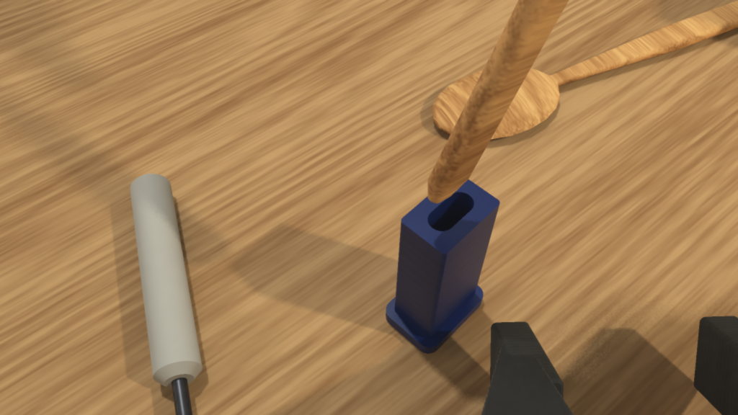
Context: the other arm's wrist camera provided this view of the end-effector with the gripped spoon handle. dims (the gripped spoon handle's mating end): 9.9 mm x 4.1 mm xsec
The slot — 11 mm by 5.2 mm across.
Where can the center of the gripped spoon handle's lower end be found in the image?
[439, 195]
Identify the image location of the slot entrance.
[451, 211]
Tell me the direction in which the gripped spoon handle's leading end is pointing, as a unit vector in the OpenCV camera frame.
[-0.31, 0.70, 0.64]
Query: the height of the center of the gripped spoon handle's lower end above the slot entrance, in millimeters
9
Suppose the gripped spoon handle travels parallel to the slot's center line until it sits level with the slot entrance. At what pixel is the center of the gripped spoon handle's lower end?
[435, 225]
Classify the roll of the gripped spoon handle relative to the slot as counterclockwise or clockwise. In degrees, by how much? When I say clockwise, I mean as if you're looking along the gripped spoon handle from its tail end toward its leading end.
0 deg
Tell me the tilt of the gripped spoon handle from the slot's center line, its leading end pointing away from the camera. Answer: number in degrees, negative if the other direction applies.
-14
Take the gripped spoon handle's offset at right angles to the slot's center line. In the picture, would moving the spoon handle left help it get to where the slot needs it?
No
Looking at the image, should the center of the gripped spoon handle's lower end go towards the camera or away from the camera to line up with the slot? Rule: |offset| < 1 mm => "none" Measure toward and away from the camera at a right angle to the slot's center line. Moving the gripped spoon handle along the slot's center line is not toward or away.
away
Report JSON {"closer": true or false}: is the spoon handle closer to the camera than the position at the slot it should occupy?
{"closer": true}
